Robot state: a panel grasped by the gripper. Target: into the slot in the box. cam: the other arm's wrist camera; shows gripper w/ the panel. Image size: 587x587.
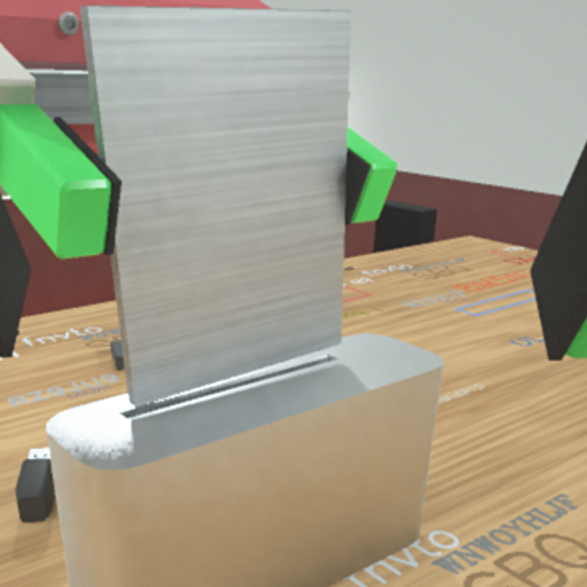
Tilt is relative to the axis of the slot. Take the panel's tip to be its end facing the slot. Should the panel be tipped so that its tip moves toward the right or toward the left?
Its tip should move toward the left.
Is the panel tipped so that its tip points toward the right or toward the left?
Its tip points toward the right.
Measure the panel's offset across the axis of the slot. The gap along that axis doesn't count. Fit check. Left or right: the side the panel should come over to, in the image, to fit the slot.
Left
